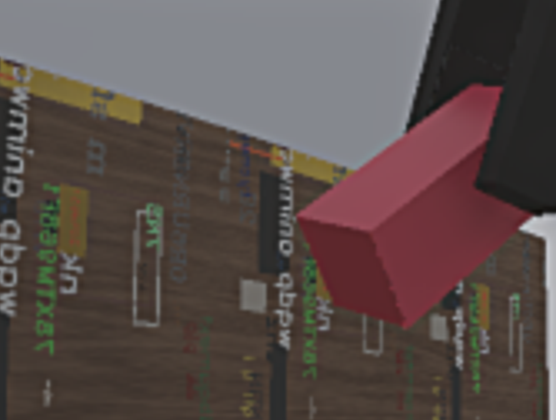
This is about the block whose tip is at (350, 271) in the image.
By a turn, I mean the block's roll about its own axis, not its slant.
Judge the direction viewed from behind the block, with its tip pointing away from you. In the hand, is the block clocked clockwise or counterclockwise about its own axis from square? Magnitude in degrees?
13.7° counterclockwise
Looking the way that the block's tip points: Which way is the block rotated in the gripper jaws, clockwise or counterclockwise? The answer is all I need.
Counterclockwise
